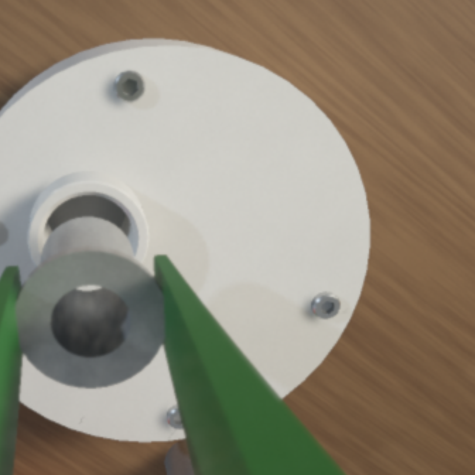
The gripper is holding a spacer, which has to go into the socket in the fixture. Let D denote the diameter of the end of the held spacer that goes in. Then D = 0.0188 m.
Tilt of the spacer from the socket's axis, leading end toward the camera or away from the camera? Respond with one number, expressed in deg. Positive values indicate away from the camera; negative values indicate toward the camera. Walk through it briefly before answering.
If it were straight, the spacer would be seen about 22° from end-on
It's seen about 22° from end-on
Its rear end leans 22 - 22 = 0°
=> 0
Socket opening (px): (88, 240)
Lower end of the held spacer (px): (87, 260)
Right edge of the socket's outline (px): (133, 236)
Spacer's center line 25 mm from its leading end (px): (90, 317)
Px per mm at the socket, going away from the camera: 4.3
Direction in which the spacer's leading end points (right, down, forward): [0.00, -0.35, 0.94]
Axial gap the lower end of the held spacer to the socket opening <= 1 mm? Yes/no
No
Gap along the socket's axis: 11.8 mm
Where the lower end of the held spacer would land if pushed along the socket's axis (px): (85, 240)
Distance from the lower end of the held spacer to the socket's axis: 0.6 mm
